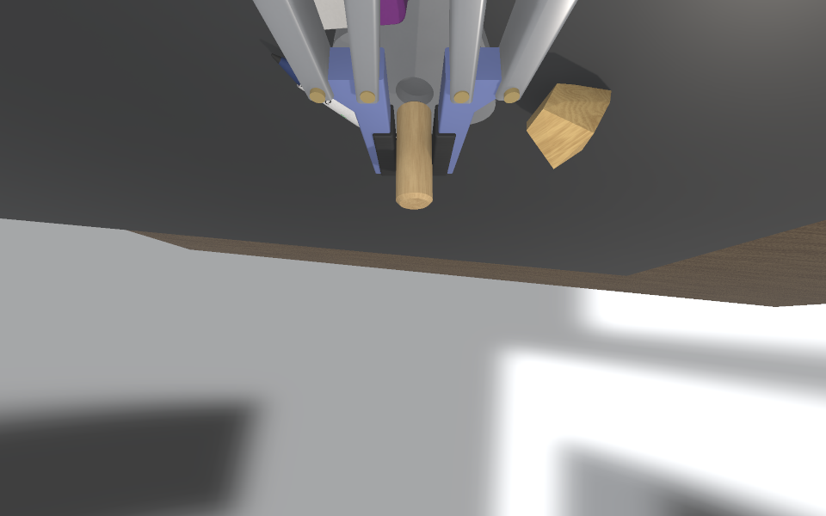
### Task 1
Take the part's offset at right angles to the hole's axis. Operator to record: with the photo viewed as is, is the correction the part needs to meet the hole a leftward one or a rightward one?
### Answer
Leftward
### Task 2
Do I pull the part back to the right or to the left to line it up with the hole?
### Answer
left
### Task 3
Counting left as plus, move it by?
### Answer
0.9 mm
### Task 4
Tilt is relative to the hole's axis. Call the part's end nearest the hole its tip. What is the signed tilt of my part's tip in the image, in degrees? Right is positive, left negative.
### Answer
-6.7°
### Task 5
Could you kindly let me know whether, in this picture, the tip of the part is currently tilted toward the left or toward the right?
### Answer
The tip is tilted toward the left.
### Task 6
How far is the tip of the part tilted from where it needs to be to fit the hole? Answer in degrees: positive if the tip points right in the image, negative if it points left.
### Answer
-6.7°
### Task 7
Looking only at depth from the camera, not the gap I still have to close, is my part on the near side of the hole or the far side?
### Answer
It's on the near side.
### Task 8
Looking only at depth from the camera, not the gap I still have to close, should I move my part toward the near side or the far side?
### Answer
Toward the far side.
